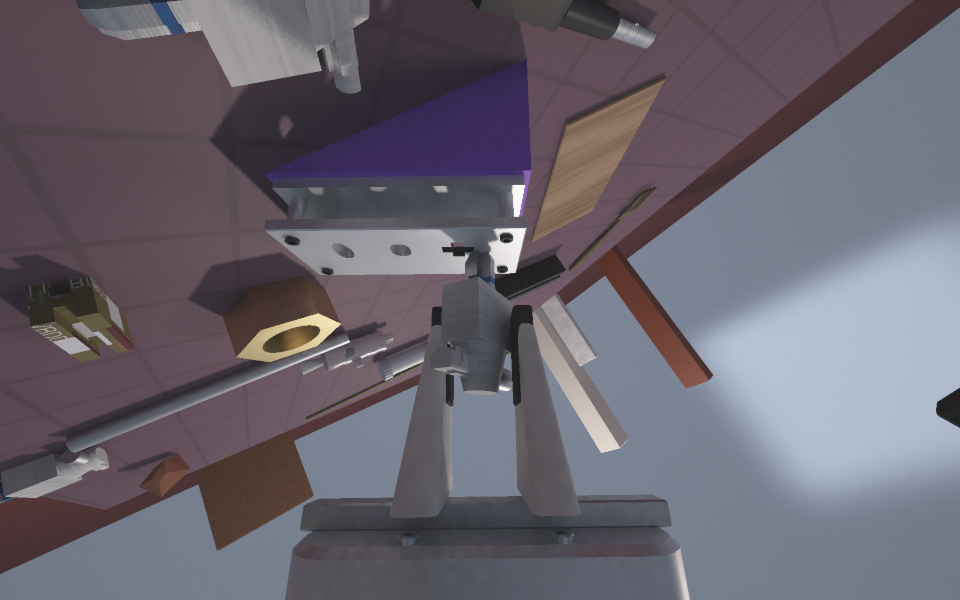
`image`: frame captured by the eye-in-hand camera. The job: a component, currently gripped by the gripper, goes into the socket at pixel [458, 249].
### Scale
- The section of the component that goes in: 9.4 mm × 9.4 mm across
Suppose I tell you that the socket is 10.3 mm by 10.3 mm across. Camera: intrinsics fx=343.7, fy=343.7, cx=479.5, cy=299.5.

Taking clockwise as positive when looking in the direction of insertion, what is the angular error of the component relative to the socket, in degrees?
-27°

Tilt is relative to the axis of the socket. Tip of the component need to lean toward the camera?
Yes

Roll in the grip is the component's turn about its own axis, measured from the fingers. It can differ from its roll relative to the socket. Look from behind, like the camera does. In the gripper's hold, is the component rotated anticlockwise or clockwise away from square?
It's rotated anticlockwise by 27 degrees.

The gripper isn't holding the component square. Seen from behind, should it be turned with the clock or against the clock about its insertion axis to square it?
It should be turned with the clock.

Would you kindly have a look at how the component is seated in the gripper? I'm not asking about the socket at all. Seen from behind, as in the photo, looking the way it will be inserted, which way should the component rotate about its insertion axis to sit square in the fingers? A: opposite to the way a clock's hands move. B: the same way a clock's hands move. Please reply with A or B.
B

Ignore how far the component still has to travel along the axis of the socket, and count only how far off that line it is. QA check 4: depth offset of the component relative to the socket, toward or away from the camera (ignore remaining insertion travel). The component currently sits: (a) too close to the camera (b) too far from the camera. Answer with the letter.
b

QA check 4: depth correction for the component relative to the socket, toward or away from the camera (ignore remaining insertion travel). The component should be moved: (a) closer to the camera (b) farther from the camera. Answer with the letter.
a

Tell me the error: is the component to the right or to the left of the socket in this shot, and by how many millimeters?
To the right, 7.0 millimeters

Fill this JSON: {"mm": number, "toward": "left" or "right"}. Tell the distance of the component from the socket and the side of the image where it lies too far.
{"mm": 7.0, "toward": "right"}

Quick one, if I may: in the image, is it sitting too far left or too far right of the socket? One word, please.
right
